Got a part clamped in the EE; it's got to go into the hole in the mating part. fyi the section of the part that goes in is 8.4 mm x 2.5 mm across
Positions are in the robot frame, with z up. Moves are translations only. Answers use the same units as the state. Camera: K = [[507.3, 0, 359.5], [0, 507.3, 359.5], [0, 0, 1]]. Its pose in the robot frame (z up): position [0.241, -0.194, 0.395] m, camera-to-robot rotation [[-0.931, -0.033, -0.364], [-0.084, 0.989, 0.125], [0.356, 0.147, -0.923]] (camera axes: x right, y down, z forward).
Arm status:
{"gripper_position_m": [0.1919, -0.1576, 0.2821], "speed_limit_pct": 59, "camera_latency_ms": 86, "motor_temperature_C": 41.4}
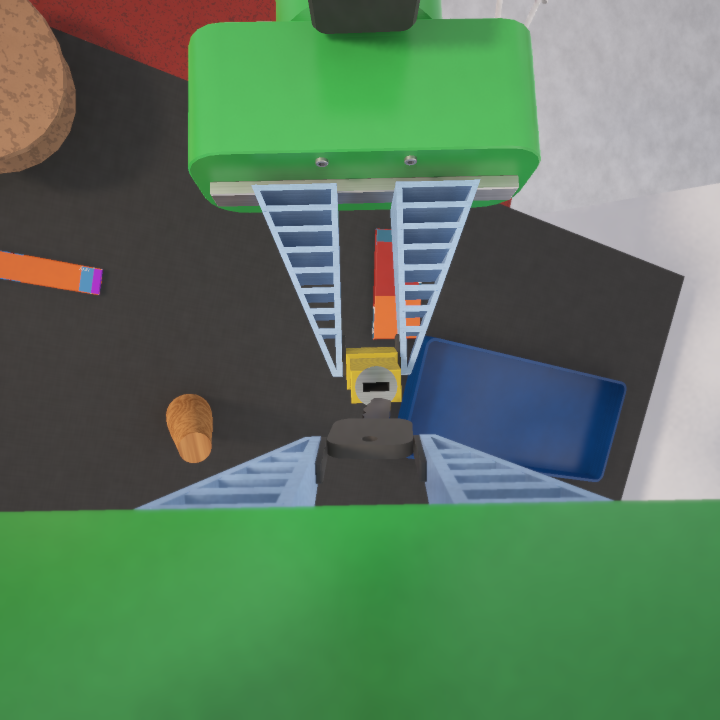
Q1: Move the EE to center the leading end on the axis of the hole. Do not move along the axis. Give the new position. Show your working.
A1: Now at [0.1919, -0.1576, 0.2821]
Move by [0.0004, -0.0029, 0.0000]
x: 0.1919 + 0.0004 = 0.1923
y: -0.1576 - 0.0029 = -0.1605
z: 0.2821 + 0.0000 = 0.2821
Answer: [0.1923, -0.1605, 0.2821]
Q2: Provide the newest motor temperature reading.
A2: 41.4 C
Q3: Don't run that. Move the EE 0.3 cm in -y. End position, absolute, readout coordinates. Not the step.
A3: [0.1919, -0.1606, 0.2821]
